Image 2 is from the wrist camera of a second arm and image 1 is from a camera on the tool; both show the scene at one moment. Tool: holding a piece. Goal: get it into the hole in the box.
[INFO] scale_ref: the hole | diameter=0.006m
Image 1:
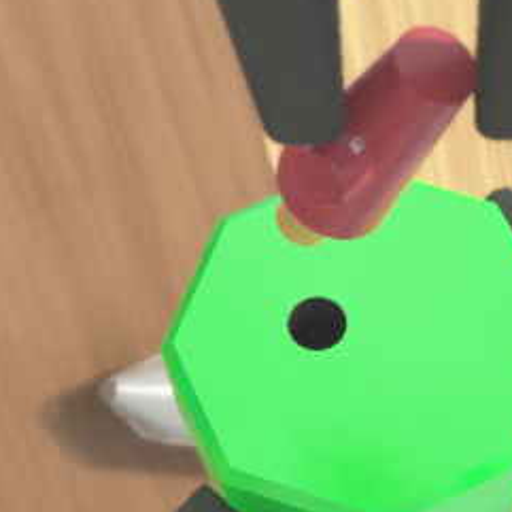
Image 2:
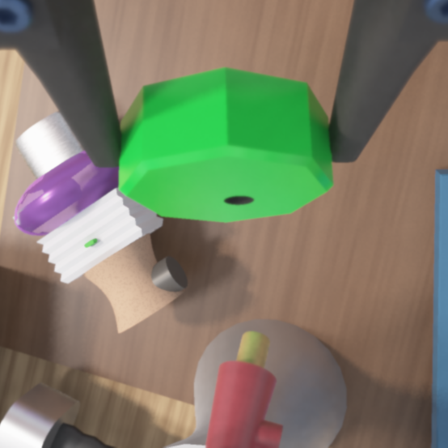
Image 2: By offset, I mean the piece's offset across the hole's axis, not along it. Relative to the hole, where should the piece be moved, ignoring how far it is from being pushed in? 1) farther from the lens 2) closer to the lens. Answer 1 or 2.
1

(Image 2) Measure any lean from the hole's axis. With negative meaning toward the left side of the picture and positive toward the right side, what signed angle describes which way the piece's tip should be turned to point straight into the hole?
-15°

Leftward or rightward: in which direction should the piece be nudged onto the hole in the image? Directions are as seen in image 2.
Leftward

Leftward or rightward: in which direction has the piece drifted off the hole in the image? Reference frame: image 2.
Rightward

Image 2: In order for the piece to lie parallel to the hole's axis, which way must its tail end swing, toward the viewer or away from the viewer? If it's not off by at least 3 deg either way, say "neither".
away

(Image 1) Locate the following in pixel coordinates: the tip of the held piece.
[302, 221]

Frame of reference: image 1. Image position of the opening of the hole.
[317, 323]

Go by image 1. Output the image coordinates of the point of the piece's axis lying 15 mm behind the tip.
[369, 142]

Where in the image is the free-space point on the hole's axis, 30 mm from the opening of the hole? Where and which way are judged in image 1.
[302, 177]

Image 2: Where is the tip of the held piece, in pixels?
[256, 338]

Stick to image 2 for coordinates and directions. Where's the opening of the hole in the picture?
[239, 200]

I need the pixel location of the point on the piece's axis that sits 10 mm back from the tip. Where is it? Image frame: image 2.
[244, 388]

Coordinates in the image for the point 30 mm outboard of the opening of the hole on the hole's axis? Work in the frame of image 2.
[243, 351]

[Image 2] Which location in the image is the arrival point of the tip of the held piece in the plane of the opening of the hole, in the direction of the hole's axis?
[251, 197]

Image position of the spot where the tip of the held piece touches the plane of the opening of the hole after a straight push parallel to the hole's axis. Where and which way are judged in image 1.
[315, 351]
